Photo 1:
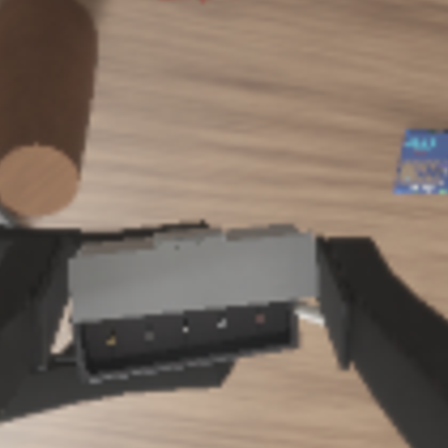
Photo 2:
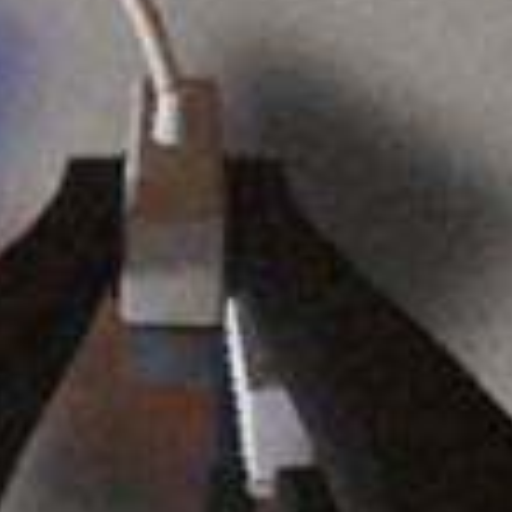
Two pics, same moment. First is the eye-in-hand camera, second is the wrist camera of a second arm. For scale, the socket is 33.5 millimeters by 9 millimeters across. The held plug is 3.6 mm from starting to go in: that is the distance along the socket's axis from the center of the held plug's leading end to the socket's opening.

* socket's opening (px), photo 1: [185, 332]
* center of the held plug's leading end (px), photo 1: [190, 260]
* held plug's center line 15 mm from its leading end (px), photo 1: [192, 275]
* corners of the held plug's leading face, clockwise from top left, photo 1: [80, 244], [295, 222], [300, 277], [86, 299]
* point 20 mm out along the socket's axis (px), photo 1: [185, 375]
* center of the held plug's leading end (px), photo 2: [264, 309]
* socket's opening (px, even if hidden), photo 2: [173, 297]
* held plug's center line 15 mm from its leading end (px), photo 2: [269, 394]
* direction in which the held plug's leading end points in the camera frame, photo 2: [-0.08, -0.85, -0.52]
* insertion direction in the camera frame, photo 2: [0.02, -0.87, -0.49]
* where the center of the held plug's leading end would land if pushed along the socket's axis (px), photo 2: [265, 287]
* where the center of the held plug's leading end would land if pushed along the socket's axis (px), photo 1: [190, 255]
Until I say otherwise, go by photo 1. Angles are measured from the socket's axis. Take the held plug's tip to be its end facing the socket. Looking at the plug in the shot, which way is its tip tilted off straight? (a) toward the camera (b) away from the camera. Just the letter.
b
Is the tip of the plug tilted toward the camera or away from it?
away
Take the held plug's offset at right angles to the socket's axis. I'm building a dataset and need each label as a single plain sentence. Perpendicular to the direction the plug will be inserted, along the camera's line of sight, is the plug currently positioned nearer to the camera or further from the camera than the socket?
It is positioned nearer to the camera.
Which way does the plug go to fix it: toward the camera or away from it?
Away from the camera, 12.5 mm.
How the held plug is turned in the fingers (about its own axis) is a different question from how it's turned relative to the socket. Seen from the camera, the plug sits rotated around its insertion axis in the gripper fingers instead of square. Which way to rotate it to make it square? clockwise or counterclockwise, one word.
clockwise
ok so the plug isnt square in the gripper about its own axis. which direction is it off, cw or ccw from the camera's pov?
ccw
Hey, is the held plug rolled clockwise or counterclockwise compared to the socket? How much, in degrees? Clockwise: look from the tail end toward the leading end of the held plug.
clockwise, 4°
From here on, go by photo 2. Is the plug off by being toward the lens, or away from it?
Away from the lens, 3.3 mm.
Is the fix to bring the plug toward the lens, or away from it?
Toward the lens, 3.3 mm.
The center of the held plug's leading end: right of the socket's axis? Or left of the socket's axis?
right
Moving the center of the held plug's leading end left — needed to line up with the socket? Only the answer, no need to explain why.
yes
